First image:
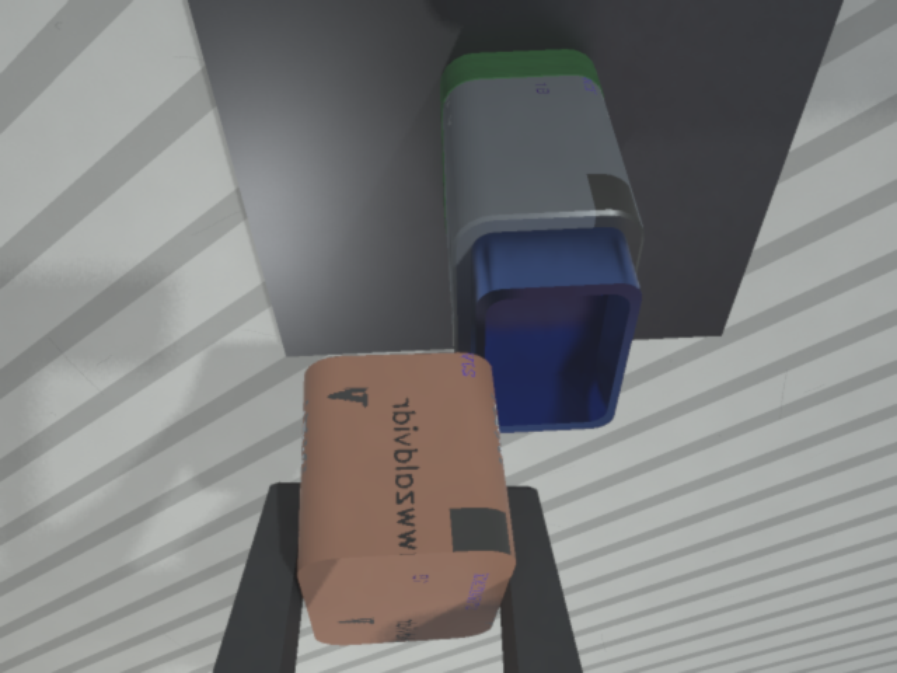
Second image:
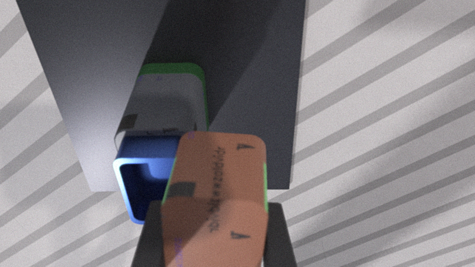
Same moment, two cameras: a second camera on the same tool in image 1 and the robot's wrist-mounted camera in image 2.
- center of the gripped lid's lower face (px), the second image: (221, 180)
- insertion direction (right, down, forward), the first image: [-0.04, -0.75, 0.65]
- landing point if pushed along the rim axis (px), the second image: (221, 175)
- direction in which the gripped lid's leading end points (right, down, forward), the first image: [-0.08, -0.82, 0.57]
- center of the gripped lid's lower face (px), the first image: (397, 421)

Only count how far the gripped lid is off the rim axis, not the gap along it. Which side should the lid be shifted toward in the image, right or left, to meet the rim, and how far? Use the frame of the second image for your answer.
Left, 24.4 mm
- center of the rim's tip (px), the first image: (551, 366)

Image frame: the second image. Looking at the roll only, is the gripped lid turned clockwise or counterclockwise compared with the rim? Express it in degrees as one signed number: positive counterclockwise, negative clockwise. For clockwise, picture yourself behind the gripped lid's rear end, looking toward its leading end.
-4.4

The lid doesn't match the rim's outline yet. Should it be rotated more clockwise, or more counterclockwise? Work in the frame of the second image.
It should be rotated more counterclockwise.
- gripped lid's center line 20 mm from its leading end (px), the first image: (402, 528)
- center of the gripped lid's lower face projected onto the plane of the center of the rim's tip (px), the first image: (397, 409)
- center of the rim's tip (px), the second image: (154, 194)

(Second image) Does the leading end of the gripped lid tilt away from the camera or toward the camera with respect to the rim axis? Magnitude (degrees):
5.4° away
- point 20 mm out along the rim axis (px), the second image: (145, 236)

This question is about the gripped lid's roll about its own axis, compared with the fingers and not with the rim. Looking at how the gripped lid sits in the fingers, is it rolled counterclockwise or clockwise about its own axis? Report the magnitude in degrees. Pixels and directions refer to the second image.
0.4° clockwise
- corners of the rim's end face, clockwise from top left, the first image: (476, 290), (646, 282), (611, 428), (475, 434)

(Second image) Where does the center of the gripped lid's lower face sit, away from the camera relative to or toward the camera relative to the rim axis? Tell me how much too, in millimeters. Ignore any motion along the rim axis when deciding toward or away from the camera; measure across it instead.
15.6 mm toward

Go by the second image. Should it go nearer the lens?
No

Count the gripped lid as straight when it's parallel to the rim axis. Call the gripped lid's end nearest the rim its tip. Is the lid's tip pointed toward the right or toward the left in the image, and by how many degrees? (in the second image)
Toward the right, 2.9°

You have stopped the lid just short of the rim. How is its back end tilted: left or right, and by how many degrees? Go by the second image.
Left, 2.9°
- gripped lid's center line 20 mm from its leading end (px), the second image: (216, 220)
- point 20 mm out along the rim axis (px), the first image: (568, 467)

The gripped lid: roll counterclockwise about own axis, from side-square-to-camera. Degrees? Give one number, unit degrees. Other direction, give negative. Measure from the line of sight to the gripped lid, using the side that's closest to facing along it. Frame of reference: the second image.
3.2

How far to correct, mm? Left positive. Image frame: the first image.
-27.5 mm
